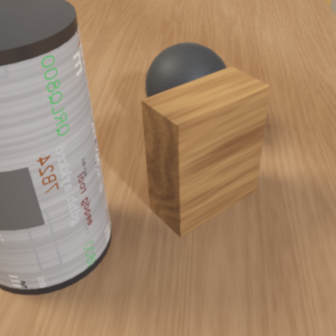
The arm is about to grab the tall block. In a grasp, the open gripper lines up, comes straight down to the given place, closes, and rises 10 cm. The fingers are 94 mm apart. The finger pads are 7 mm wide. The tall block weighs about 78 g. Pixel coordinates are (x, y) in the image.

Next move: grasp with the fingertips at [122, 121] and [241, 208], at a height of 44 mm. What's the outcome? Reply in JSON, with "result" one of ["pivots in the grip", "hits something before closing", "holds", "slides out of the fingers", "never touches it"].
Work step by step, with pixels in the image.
Way in: clear.
The fingers overlap it by 30 mm from their tips.
Width at the pads: 28 mm
Once gripped, the pads press on it head-on.
Weight: about 78 g
Center of mass: [206, 151], 24 mm horizontally from the middle of where it's gripped
The pads can hold that.
Answer: {"result": "holds"}
